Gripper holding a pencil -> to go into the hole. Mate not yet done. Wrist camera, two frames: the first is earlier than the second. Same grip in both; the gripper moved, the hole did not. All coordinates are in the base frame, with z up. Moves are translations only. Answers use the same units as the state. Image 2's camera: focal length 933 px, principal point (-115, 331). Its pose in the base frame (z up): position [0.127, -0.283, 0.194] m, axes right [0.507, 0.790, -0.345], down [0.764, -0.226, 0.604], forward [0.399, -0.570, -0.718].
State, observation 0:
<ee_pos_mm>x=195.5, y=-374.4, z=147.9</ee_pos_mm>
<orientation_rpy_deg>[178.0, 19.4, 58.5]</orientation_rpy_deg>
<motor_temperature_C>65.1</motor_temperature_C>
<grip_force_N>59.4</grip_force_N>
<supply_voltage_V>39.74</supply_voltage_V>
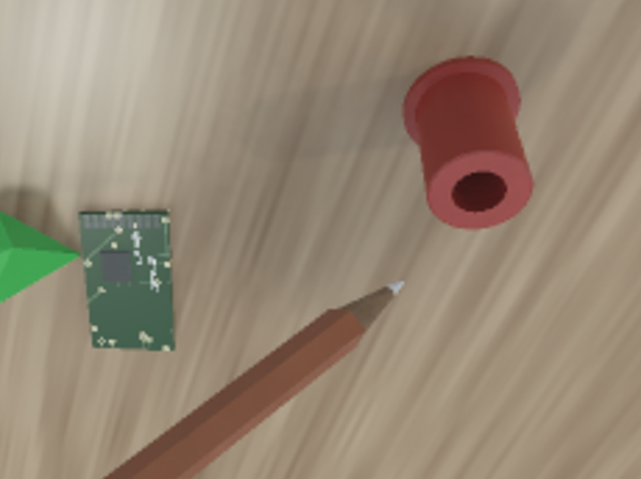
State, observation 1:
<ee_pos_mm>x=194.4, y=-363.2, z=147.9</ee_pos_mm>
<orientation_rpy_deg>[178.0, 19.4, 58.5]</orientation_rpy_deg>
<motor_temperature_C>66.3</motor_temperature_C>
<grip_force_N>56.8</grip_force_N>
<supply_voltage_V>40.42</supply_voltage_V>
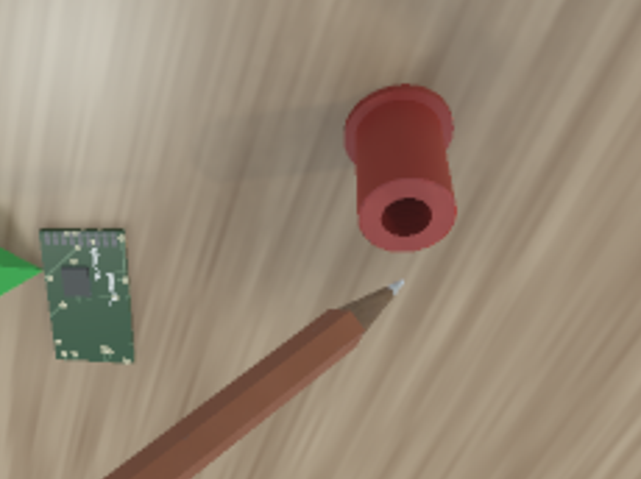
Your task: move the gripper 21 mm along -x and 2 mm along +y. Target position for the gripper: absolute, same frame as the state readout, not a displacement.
x=173.4, y=-361.2, z=147.9
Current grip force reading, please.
56.8 N
